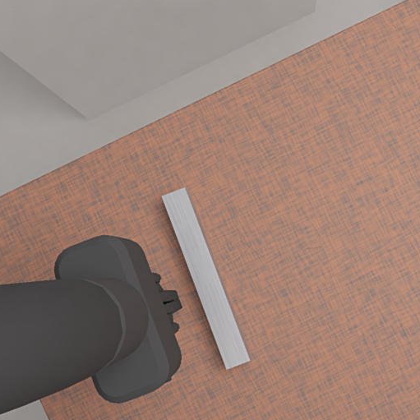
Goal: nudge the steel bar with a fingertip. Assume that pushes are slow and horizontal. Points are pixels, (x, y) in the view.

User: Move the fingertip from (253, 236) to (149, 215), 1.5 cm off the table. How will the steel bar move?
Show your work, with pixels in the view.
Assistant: In the view, it goes mostly left.
The center of mass is at (207, 277).
The push's line passes above the center of mass.
Pushing left, above the center of mass, turns it counterclockwise.
Answer: It slides, and turns counterclockwise by about 25° (seen from above).
